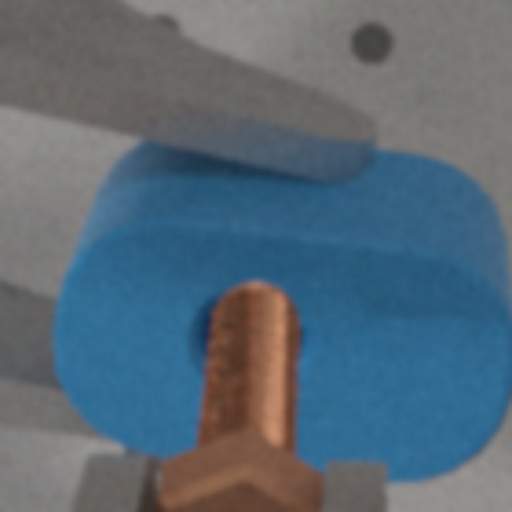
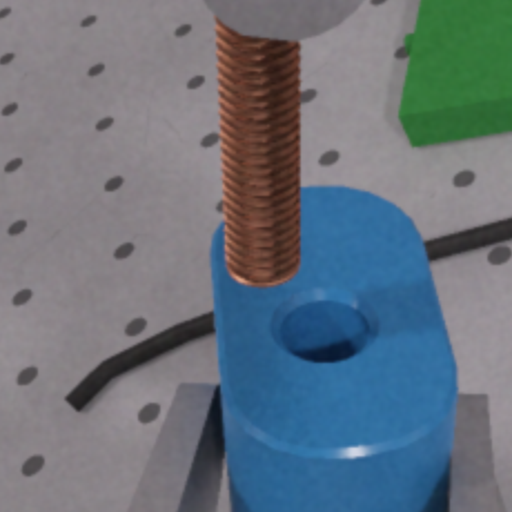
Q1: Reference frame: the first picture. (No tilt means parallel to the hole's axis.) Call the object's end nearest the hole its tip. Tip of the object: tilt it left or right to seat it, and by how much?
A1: Right by 2.1°
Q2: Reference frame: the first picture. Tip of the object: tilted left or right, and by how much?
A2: Left by 2.1°
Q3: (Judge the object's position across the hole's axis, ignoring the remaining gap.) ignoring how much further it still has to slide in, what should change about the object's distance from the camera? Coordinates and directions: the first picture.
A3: make it farther
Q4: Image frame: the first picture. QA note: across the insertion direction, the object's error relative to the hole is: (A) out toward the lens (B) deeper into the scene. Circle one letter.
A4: A
